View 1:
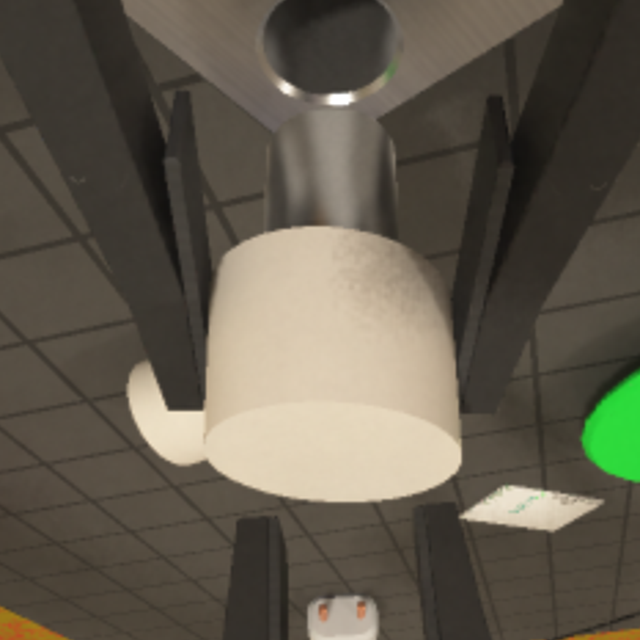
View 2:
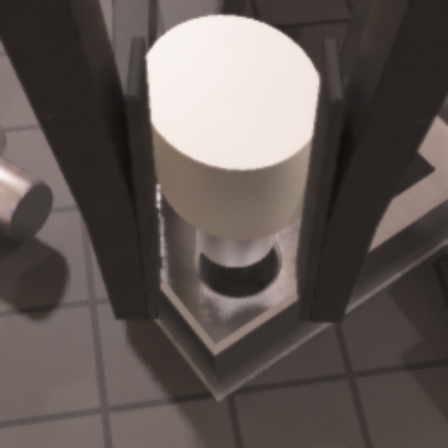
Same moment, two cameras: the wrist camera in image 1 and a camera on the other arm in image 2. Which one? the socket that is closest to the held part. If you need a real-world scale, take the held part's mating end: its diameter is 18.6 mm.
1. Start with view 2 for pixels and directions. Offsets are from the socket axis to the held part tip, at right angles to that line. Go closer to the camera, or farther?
Farther.
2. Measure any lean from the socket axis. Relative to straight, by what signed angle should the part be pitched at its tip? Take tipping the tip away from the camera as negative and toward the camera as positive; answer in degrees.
+2°
